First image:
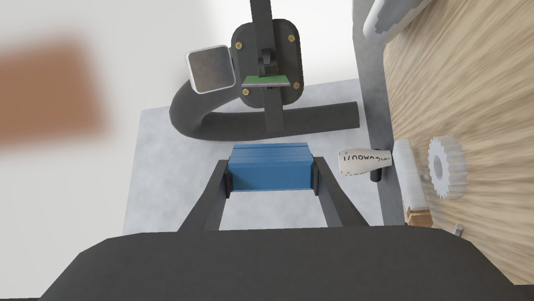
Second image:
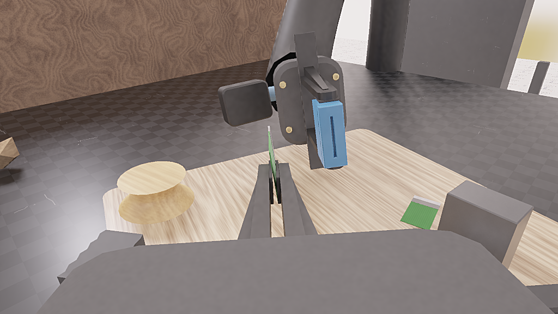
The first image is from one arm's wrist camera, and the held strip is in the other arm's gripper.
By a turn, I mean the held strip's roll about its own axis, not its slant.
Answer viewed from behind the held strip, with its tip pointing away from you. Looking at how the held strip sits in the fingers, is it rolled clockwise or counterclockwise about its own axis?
Counterclockwise

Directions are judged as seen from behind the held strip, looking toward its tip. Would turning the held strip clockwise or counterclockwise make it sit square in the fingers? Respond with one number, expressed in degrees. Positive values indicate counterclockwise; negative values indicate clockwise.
-6

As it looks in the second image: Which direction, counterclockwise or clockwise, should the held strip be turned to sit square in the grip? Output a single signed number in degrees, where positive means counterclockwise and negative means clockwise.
-6

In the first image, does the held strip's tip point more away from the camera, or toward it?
Toward
